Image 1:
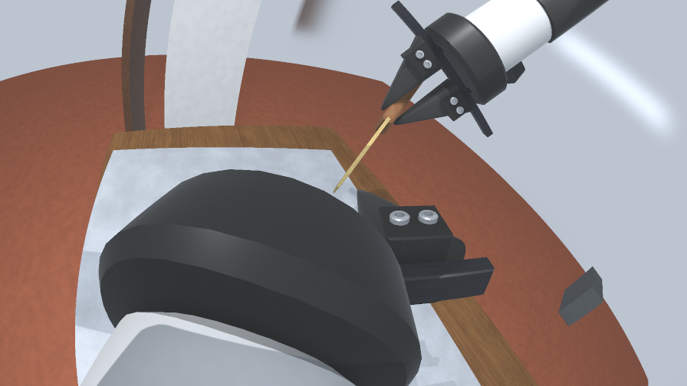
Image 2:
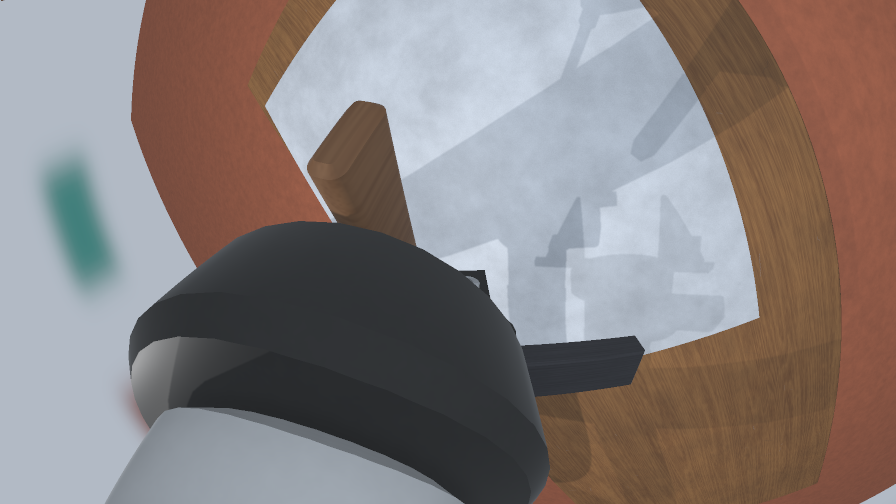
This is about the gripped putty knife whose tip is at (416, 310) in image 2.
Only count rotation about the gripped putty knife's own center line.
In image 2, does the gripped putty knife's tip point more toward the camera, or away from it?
Away
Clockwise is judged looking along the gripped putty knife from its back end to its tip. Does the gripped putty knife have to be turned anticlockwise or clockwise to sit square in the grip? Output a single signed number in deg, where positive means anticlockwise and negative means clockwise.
19.9
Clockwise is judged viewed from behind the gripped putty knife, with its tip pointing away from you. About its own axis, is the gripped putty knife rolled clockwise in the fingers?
Yes
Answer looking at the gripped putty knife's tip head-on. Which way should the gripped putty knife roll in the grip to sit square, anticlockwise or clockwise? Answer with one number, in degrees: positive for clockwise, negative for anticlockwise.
19.9
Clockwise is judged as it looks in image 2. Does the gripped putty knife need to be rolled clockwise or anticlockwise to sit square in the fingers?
Anticlockwise
